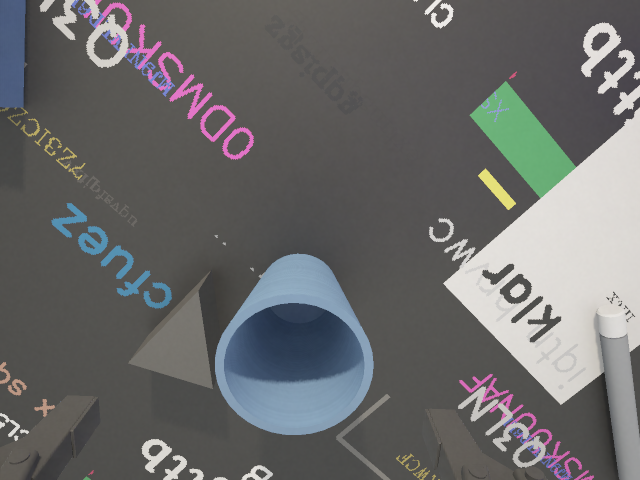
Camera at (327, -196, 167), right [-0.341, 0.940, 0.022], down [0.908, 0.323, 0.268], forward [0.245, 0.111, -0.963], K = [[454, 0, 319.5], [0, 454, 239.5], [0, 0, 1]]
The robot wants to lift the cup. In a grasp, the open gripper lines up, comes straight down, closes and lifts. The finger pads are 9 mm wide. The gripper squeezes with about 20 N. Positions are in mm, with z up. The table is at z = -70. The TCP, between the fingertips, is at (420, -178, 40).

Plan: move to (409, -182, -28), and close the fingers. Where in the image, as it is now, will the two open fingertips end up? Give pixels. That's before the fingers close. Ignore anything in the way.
(164, 293) and (389, 304)

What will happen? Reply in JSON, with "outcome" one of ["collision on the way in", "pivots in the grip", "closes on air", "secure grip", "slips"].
{"outcome": "secure grip"}

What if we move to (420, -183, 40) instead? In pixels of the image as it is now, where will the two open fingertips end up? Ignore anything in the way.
(83, 404) and (408, 416)
